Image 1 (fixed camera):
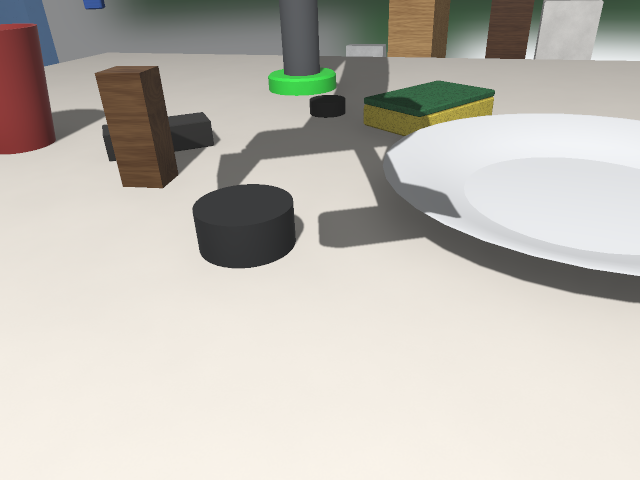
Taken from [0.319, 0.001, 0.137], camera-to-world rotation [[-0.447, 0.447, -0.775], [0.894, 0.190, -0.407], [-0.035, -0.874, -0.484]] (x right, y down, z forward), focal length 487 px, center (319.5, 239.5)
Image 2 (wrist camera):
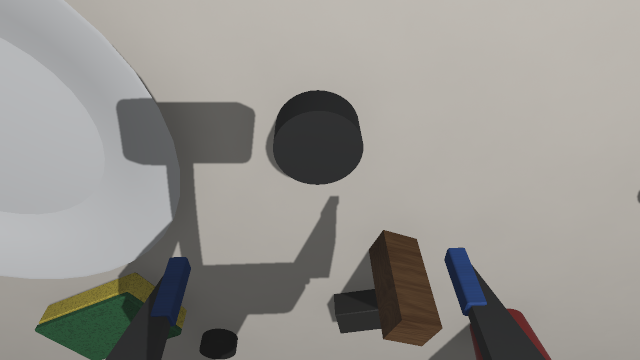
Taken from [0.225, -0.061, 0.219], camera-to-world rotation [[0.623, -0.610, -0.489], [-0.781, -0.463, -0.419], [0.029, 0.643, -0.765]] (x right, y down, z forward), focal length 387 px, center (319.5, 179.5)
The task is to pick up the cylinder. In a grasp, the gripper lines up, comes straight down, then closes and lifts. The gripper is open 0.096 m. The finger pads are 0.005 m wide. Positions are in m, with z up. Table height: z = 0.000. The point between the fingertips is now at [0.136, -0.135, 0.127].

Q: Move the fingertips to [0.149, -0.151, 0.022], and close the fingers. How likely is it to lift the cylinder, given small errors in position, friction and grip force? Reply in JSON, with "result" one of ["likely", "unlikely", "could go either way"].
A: {"result": "unlikely"}

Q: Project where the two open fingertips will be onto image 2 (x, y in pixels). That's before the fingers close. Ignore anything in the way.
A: [267, 116] and [431, 112]

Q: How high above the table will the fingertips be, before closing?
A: 0.022 m

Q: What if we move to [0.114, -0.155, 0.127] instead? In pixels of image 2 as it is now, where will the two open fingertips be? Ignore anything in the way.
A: [211, 306] and [437, 298]

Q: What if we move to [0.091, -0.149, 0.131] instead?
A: [169, 334] and [388, 326]

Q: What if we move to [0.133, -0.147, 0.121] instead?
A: [219, 266] and [456, 258]
